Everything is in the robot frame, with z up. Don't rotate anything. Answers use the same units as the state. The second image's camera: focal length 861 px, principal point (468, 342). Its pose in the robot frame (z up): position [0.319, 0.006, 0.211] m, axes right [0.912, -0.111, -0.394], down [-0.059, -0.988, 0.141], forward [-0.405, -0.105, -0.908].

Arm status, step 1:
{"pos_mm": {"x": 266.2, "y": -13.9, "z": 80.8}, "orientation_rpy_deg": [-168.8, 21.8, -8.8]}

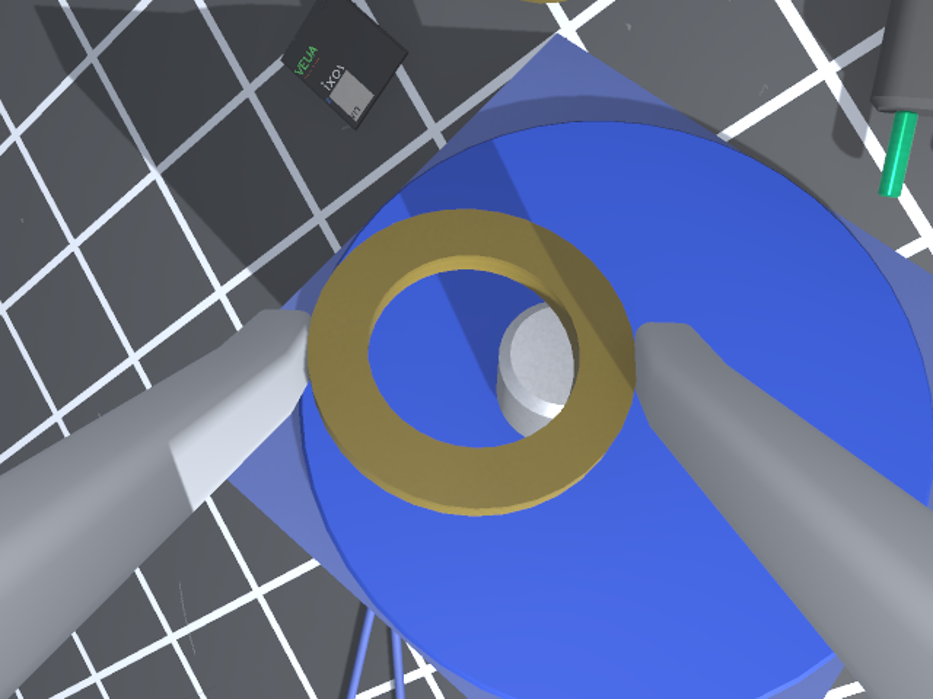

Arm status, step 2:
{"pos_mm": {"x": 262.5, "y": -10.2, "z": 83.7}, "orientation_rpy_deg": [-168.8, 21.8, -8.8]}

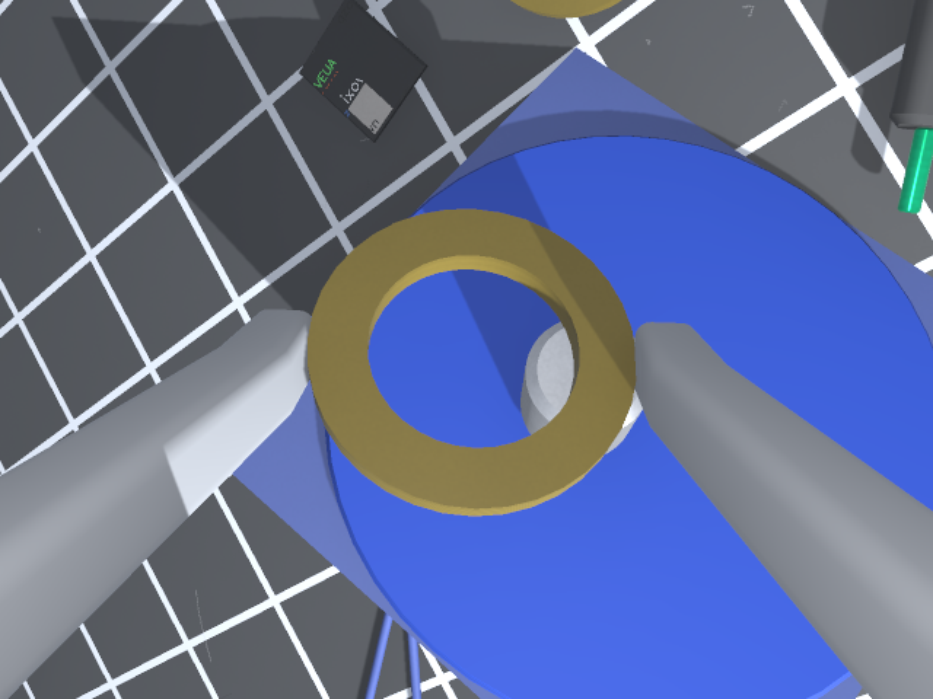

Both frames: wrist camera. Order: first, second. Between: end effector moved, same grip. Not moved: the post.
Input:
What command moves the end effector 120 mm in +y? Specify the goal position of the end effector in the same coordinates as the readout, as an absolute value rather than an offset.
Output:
{"x": 262.5, "y": 109.8, "z": 83.7}
